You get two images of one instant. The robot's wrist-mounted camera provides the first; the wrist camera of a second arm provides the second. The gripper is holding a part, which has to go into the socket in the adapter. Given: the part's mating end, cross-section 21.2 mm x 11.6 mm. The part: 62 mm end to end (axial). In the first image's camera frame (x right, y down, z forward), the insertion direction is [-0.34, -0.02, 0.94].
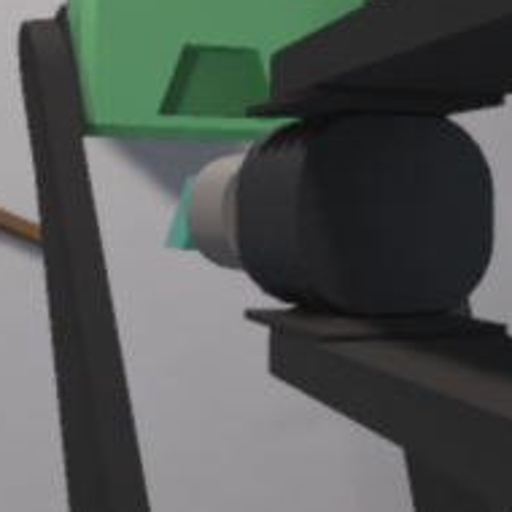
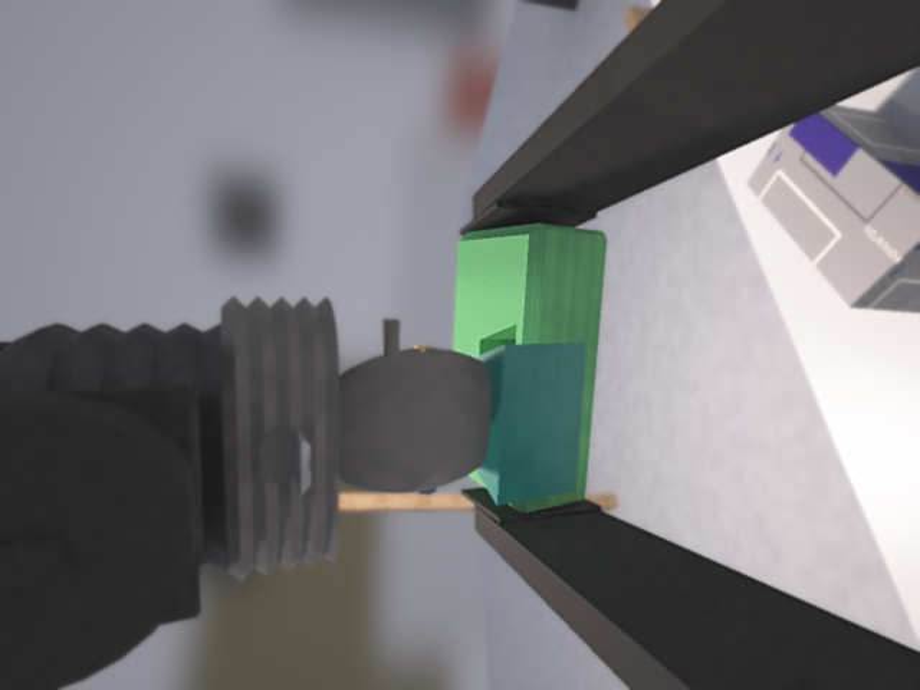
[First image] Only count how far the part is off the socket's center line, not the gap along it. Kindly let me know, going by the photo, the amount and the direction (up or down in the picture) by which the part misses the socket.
Down, 22.2 mm
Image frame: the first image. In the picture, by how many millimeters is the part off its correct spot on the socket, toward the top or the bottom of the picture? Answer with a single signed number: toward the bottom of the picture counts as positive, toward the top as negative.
+22.2 mm
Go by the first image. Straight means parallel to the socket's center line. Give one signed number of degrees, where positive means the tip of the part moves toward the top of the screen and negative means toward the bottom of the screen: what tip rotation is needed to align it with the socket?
4
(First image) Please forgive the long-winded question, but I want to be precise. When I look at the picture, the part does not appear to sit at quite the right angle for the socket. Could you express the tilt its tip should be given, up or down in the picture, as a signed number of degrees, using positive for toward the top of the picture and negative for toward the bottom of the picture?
+4°
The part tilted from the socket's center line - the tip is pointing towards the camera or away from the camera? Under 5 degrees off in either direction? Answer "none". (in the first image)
none
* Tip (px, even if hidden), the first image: [222, 212]
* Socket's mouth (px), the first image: [220, 81]
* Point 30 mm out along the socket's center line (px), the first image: [288, 69]
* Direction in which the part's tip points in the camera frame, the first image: [-0.33, 0.05, 0.94]
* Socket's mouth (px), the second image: [494, 378]
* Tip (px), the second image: [558, 407]
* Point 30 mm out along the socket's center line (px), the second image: [338, 388]
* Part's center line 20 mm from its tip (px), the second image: [433, 419]
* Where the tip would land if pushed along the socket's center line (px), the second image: [573, 406]
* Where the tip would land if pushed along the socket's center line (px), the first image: [217, 211]
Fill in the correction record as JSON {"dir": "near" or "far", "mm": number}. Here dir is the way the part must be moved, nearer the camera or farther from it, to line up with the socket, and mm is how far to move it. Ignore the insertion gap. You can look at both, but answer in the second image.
{"dir": "far", "mm": 21.5}
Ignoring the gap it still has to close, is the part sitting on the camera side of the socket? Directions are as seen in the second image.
Yes
